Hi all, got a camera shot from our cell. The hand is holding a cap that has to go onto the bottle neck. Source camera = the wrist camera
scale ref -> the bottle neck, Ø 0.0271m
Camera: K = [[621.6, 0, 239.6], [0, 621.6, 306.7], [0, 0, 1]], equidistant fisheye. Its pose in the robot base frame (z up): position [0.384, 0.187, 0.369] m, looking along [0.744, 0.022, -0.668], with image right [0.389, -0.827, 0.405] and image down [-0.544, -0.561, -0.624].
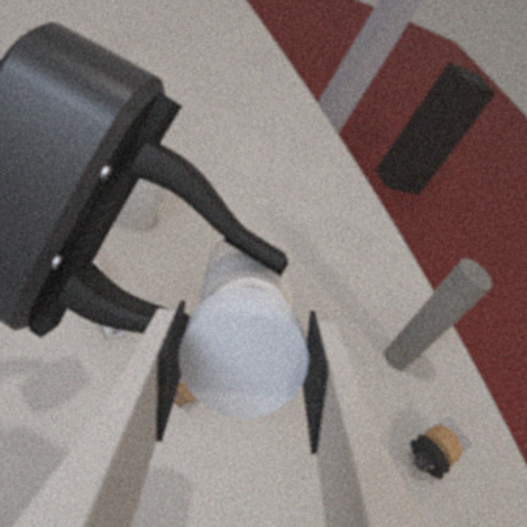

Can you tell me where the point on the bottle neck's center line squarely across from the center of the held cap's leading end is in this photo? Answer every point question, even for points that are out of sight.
(250, 349)
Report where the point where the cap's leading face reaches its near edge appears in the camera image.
(240, 286)
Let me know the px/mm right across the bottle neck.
3.1
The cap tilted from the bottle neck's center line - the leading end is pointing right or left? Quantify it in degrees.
Right, 3°
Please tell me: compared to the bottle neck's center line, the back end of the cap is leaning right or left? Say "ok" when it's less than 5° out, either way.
ok
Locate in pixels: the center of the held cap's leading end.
(244, 344)
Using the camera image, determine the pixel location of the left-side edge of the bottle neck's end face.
(208, 321)
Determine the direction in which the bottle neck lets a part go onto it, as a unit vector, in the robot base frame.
[0.86, 0.17, -0.49]
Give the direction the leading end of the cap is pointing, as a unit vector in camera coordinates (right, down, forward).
[0.04, -0.32, 0.95]
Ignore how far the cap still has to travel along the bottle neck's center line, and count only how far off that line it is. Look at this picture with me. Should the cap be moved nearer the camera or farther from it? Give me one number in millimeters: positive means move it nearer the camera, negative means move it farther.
-1.5 mm
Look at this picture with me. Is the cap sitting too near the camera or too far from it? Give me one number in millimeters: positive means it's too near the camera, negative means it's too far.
+1.5 mm
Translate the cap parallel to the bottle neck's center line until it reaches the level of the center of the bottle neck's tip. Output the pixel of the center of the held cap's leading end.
(243, 315)
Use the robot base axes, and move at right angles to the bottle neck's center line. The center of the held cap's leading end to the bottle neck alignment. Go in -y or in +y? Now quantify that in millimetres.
-y, 2.1 mm
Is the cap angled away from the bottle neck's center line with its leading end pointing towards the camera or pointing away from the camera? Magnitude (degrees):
Towards, 3°
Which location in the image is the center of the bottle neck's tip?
(248, 319)
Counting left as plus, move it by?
-1.5 mm
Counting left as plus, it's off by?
1.5 mm
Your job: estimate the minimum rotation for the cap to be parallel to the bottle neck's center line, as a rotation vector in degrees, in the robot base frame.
[-1, 4, 0]
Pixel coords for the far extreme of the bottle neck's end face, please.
(250, 357)
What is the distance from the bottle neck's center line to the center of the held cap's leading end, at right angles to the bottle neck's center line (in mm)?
2.2 mm
